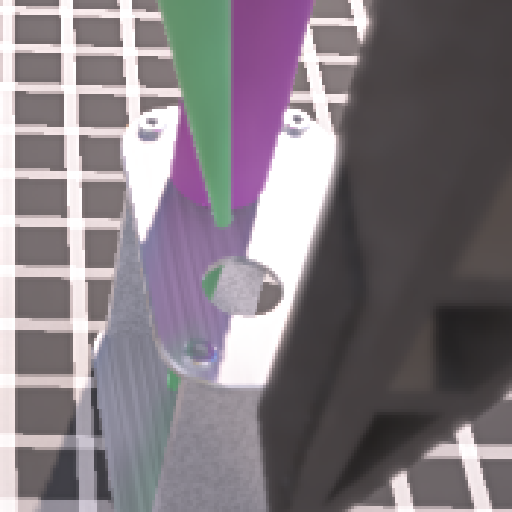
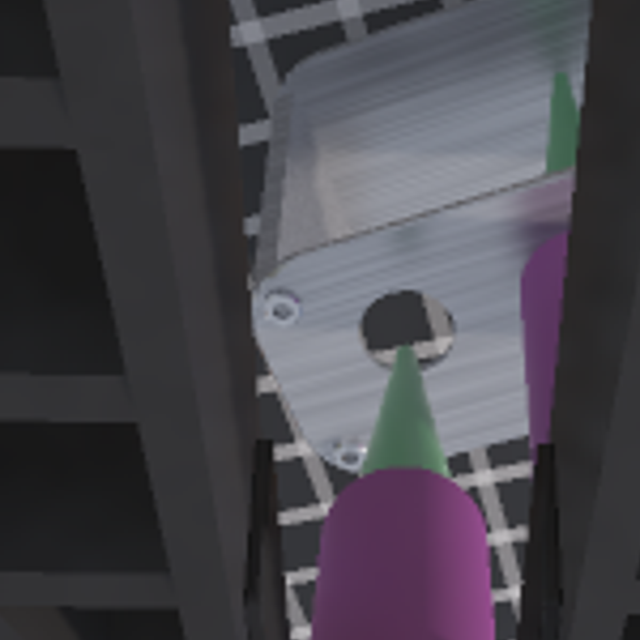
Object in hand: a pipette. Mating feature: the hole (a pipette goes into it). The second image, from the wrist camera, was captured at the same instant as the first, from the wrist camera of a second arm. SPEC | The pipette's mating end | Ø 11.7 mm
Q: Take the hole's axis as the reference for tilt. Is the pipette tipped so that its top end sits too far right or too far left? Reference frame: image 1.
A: left
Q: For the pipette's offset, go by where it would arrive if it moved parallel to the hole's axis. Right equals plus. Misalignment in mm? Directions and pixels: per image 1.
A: -4.9 mm
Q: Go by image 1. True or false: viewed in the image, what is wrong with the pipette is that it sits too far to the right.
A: False
